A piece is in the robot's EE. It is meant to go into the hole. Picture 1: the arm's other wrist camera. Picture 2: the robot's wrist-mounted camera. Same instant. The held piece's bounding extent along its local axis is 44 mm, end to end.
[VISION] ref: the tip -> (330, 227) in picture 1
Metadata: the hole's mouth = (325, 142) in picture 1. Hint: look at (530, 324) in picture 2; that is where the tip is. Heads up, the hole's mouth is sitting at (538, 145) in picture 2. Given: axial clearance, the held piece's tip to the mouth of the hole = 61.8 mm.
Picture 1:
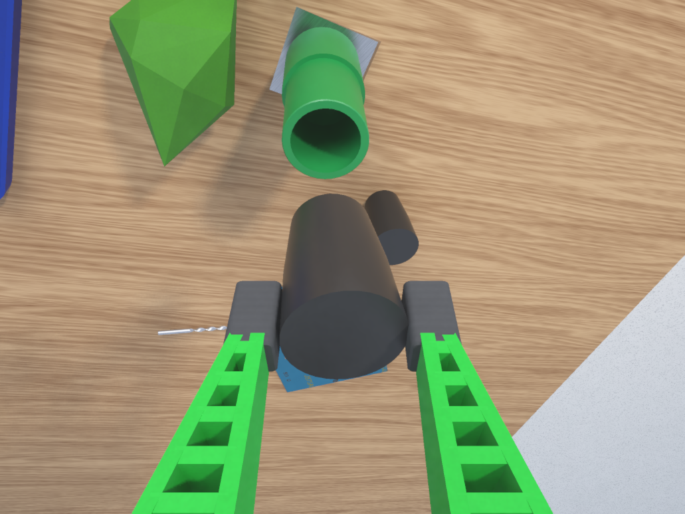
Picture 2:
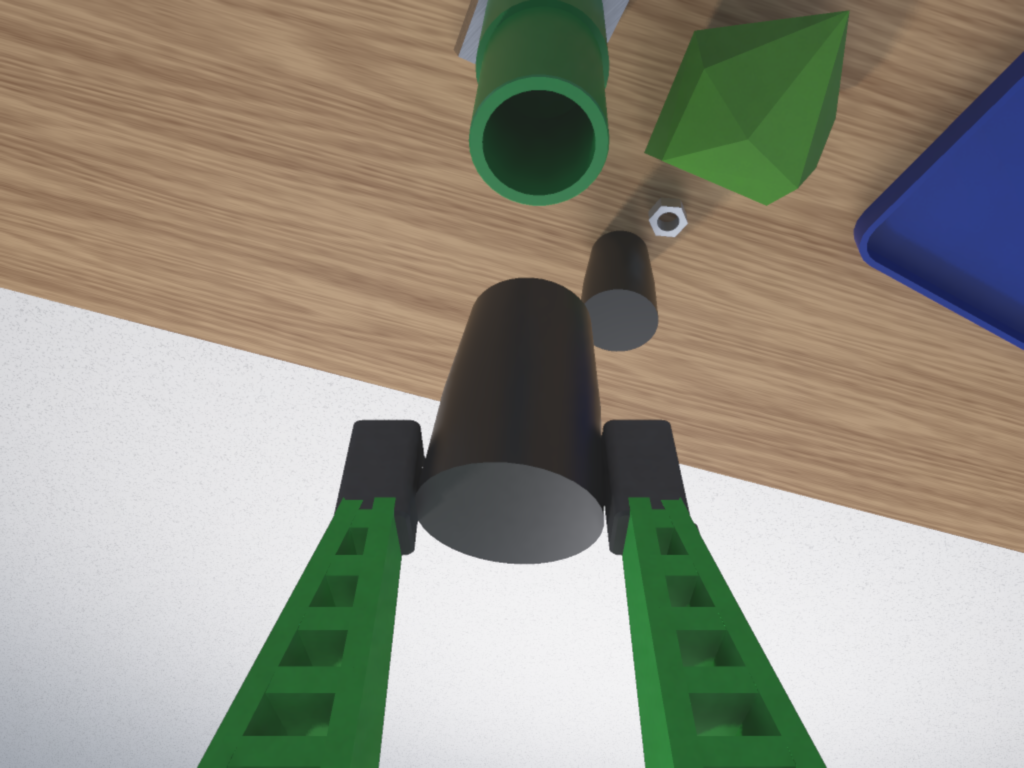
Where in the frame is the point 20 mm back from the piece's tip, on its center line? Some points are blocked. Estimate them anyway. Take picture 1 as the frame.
(336, 271)

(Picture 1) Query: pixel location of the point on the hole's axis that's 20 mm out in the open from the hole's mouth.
(326, 168)

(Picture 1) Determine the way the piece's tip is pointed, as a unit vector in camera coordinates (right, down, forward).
[-0.10, -0.62, 0.77]

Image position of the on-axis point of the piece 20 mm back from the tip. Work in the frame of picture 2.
(521, 402)

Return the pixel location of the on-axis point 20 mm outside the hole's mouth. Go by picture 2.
(536, 188)

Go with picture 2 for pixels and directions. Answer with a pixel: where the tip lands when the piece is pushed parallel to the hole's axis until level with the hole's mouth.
(537, 163)

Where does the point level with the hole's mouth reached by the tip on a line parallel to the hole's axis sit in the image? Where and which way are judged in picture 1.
(325, 131)

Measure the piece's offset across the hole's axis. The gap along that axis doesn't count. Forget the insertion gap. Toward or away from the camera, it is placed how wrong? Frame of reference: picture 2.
Too far away from the camera

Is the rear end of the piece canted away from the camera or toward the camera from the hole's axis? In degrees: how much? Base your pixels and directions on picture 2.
away, 2°

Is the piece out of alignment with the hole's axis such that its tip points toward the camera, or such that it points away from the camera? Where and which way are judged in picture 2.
toward
